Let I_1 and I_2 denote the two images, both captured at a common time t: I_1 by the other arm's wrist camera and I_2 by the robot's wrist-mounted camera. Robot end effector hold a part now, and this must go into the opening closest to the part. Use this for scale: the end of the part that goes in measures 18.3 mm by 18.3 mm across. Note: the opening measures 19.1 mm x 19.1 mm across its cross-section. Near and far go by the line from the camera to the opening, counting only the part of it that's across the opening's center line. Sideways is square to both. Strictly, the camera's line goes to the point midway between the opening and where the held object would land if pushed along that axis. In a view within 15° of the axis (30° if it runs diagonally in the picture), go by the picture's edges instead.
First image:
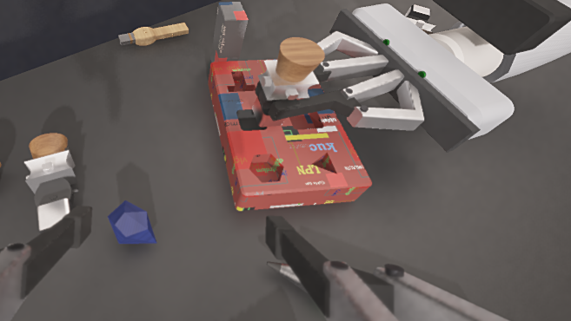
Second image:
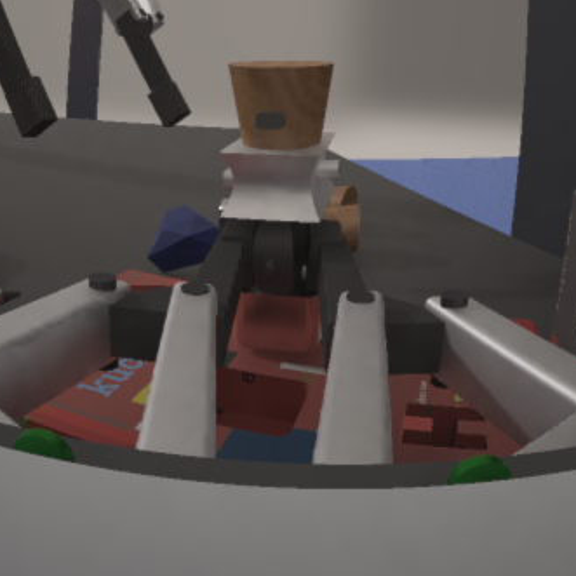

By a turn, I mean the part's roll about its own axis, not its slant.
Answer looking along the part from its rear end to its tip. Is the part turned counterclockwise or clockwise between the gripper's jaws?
Clockwise

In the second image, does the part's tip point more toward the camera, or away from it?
Away

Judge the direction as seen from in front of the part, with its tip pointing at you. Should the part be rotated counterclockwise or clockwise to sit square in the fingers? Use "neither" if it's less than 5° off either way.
Clockwise

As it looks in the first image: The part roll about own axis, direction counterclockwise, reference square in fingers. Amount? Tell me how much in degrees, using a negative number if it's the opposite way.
-10

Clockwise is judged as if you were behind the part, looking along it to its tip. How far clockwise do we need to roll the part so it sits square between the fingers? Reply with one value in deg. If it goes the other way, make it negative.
-10
